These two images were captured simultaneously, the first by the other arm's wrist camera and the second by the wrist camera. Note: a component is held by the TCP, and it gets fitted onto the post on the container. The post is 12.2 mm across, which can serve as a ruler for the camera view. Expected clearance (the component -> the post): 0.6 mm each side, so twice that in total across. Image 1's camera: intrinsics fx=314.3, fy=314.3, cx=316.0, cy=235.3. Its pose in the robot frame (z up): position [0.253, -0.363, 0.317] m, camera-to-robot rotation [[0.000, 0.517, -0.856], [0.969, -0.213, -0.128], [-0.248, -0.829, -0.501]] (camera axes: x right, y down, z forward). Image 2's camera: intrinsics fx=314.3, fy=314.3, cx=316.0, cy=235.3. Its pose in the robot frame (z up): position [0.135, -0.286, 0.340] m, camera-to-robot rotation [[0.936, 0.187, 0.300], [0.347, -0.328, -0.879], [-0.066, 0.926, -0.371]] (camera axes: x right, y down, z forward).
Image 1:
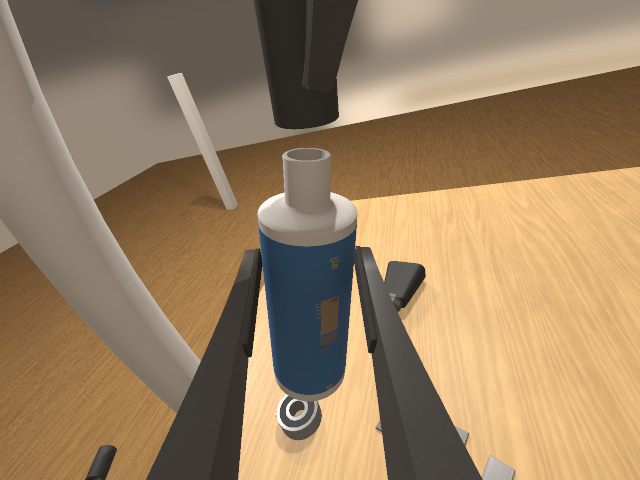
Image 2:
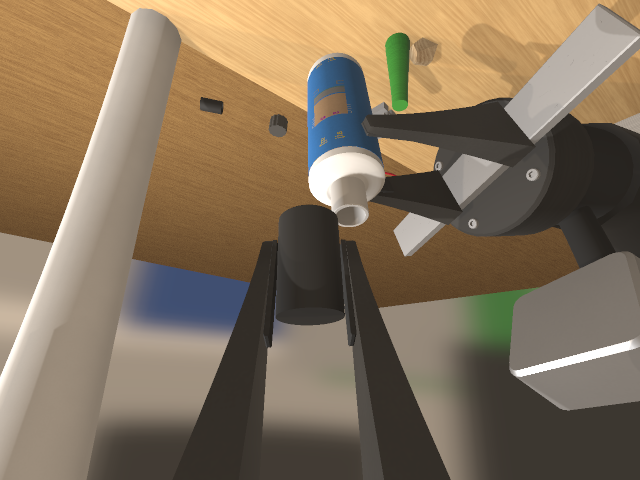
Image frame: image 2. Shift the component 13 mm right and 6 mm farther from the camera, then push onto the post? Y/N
No. Tilt the component's rear end 7° closer to the camera, pivoting on its leading end. Then make that move, and guide it straight on.
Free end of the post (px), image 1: [306, 154]
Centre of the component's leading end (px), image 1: [306, 120]
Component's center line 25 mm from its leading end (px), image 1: [294, 11]
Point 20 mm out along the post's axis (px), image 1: [305, 62]
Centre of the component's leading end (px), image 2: [308, 220]
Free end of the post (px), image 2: [350, 216]
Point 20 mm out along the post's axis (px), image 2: [356, 269]
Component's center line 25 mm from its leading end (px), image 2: [310, 300]
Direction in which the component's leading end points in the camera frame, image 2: [-0.03, -0.88, 0.48]
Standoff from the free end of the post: 5 mm
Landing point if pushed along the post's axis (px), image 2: [308, 207]
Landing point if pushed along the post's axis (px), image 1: [307, 139]
